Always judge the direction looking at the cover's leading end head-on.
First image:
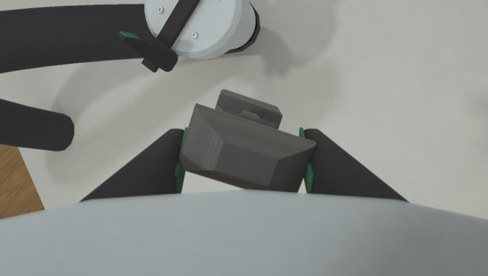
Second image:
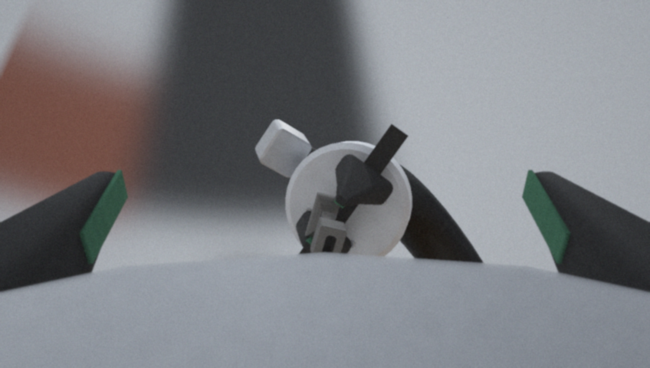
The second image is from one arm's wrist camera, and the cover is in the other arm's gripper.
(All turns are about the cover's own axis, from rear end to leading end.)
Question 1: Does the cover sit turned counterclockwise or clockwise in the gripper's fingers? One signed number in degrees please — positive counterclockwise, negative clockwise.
+18.4

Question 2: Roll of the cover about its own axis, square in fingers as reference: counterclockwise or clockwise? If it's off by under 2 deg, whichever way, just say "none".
Counterclockwise
